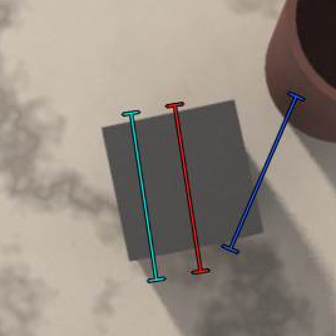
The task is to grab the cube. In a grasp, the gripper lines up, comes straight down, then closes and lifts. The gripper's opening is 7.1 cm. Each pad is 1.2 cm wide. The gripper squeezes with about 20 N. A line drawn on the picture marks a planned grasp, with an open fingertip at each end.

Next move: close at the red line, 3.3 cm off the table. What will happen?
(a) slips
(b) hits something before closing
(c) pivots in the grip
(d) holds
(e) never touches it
d
